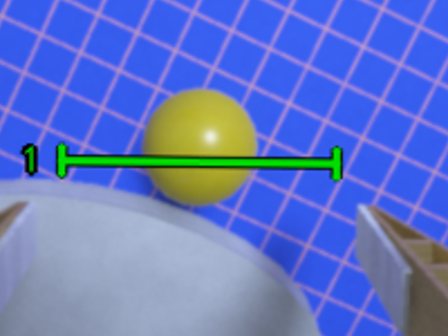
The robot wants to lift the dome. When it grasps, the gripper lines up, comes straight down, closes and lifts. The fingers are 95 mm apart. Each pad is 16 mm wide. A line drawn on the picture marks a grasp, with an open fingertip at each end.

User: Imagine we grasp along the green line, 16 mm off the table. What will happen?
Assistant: It slips out of the fingers as they lift.
